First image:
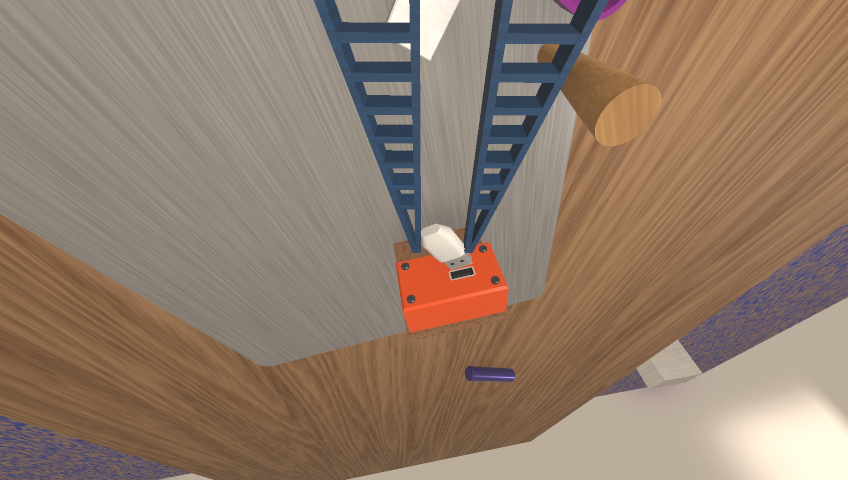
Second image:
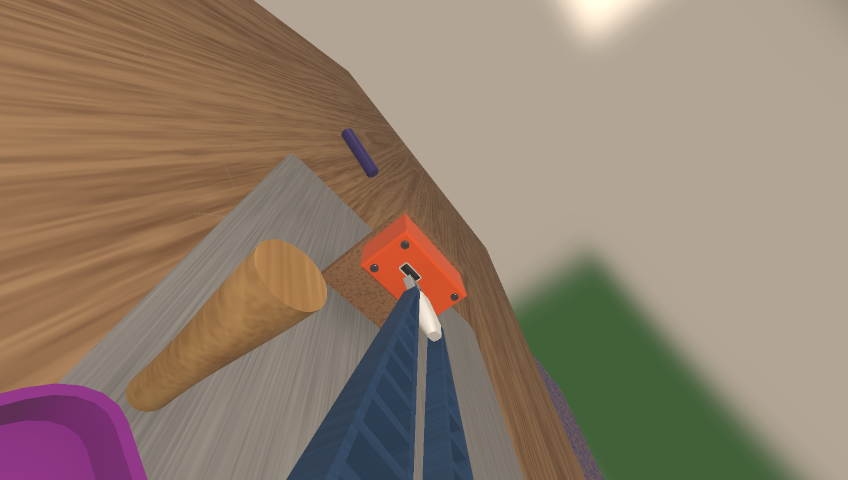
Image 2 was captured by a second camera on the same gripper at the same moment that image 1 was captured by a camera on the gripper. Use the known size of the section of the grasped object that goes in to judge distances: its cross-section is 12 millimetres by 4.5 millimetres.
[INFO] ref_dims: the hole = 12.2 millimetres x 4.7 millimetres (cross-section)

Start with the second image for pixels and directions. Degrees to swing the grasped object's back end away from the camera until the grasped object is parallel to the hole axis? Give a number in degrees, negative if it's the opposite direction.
-18
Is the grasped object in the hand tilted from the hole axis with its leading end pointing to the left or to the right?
Left
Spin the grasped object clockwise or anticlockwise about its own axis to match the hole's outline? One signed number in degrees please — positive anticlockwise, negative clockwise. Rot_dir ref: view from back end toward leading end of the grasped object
10
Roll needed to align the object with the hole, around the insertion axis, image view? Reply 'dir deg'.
ccw 10
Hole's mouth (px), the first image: (461, 273)
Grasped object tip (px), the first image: (461, 263)
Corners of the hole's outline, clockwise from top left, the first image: (449, 272), (471, 267), (474, 274), (451, 279)
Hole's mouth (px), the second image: (410, 272)
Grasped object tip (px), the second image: (411, 281)
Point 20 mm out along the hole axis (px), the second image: (411, 294)
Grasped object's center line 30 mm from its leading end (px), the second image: (431, 328)
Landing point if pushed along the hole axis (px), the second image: (410, 272)
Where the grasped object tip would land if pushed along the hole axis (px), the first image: (462, 273)
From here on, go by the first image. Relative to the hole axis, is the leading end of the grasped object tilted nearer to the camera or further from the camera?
Further
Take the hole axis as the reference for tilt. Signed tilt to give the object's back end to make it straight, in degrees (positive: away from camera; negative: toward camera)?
+7°
